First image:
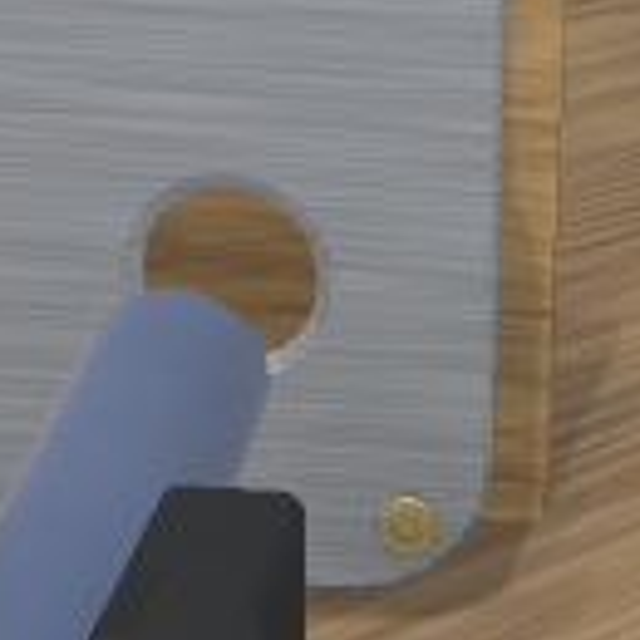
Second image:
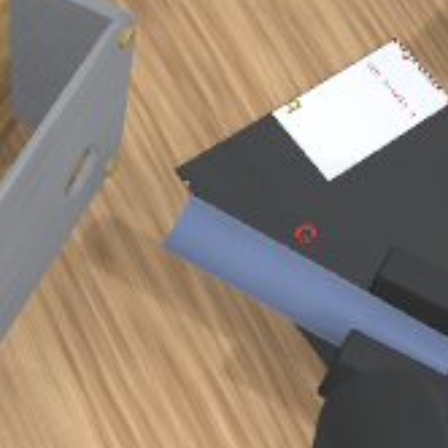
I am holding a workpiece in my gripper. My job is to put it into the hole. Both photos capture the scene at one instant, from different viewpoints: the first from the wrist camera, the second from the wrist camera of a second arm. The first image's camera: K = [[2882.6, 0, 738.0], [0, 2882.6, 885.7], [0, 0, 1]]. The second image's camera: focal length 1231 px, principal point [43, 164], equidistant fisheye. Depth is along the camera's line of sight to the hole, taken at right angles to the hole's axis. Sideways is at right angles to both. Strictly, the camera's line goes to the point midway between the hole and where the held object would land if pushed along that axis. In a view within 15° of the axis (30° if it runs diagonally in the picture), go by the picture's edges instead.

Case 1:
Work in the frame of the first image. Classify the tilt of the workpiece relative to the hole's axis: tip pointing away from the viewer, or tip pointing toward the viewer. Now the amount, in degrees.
3° toward
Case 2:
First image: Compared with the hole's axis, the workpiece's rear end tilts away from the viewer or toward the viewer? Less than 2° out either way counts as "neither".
Away
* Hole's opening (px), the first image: [228, 278]
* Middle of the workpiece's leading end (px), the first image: [178, 376]
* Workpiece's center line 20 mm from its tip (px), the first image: [116, 515]
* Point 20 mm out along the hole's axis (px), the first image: [177, 375]
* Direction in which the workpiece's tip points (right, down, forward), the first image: [0.00, -0.53, 0.85]
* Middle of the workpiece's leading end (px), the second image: [178, 222]
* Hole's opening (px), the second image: [81, 172]
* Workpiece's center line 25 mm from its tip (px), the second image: [298, 289]
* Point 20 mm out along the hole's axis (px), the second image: [177, 222]
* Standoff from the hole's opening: 20.0 mm
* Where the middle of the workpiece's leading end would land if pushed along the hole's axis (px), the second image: [81, 172]
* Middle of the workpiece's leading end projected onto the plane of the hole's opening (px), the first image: [229, 278]
